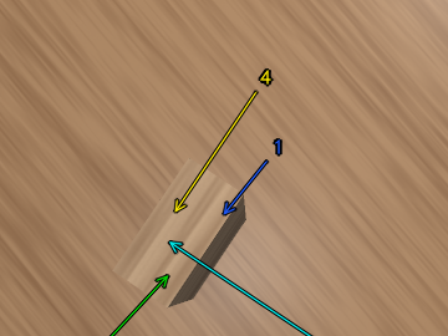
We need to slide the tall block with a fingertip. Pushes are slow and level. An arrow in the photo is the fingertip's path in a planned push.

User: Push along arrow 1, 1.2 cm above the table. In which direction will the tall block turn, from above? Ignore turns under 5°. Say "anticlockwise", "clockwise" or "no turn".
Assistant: no turn
